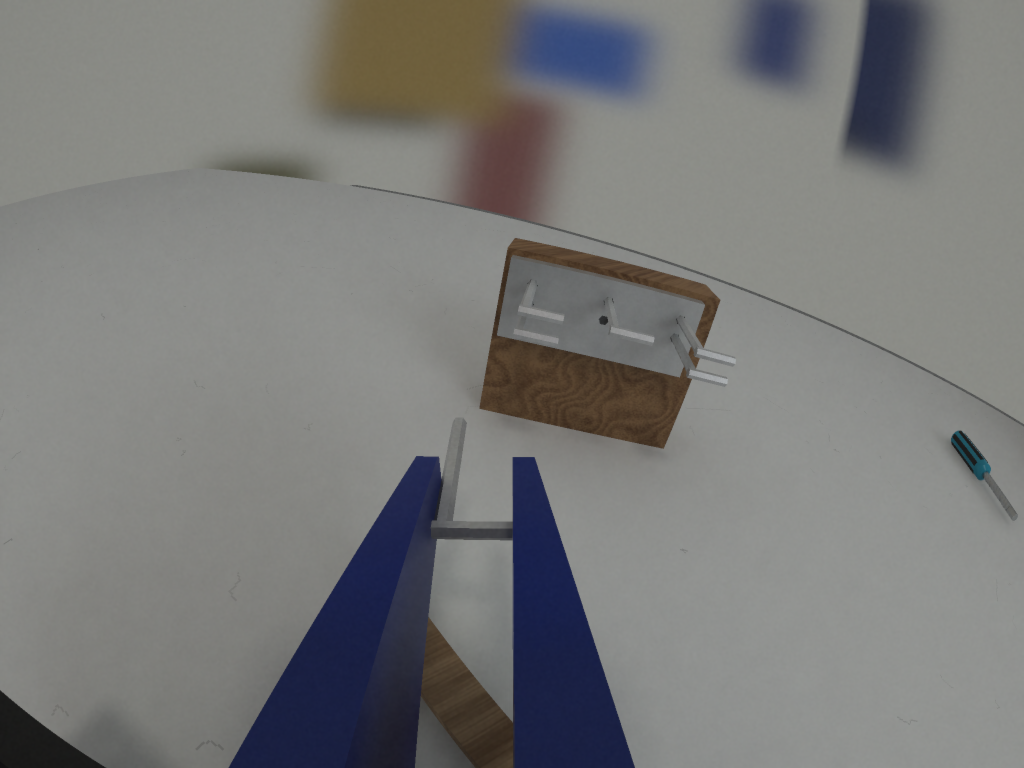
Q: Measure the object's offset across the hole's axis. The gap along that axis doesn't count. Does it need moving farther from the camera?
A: No.
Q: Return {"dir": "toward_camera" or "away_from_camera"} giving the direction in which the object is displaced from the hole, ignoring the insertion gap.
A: {"dir": "away_from_camera"}
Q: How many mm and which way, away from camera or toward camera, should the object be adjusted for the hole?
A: 3.9 mm toward the camera.
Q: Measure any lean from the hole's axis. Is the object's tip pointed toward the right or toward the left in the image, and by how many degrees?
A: Toward the left, 7°
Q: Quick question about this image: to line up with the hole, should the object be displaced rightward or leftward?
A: It should be displaced rightward.
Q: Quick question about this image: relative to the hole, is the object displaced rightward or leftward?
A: It's displaced leftward.
